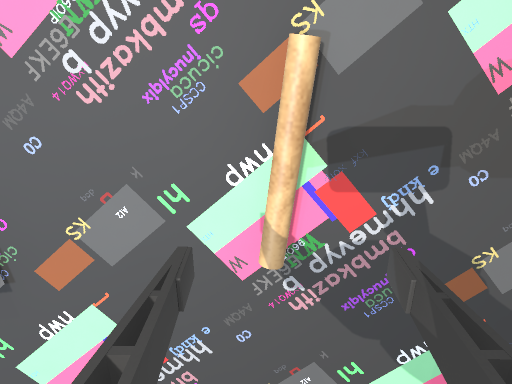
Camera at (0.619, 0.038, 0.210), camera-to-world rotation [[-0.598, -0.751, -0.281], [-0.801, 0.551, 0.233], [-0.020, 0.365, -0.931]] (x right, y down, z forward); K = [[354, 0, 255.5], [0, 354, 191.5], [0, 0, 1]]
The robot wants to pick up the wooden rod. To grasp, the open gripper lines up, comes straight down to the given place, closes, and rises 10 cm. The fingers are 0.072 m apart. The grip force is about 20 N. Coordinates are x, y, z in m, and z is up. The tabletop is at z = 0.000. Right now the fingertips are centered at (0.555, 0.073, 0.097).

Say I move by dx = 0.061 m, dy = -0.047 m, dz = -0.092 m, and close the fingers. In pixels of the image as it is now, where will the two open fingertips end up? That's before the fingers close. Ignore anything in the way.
(217, 44) and (353, 43)

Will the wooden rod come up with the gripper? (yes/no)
yes

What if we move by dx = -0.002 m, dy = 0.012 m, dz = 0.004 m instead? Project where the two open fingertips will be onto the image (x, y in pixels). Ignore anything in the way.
(170, 287) and (364, 288)

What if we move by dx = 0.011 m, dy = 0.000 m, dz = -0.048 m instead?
(196, 192) and (344, 192)
